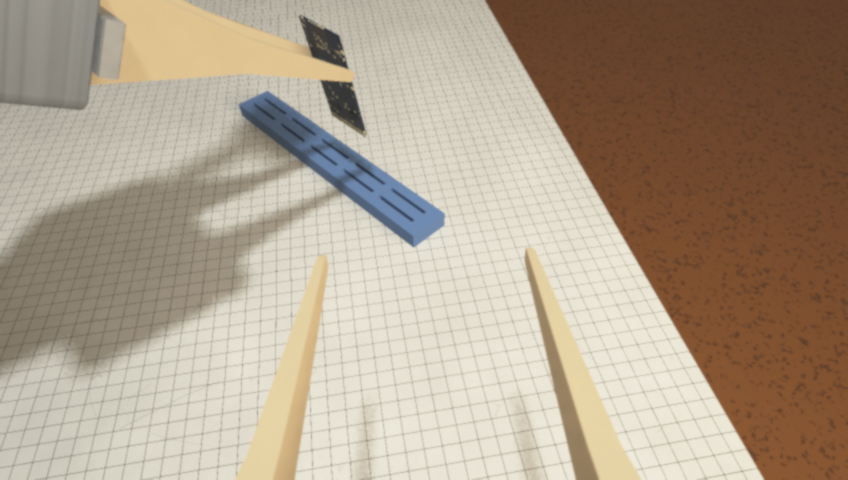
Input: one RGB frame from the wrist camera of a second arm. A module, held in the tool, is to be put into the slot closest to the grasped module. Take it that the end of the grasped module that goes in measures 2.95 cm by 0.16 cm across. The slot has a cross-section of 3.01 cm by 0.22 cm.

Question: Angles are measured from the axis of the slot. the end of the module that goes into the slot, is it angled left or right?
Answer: right
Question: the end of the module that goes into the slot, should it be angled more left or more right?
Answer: left
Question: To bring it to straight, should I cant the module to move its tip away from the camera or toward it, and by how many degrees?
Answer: Tip toward the camera, 6°
